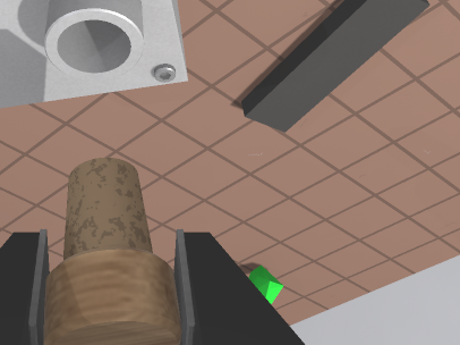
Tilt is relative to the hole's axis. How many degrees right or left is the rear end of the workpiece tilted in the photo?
3.8° right.
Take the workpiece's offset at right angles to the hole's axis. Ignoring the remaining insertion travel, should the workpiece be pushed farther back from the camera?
No.
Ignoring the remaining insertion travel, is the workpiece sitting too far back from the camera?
Yes.
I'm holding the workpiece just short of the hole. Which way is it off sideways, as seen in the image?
Right.
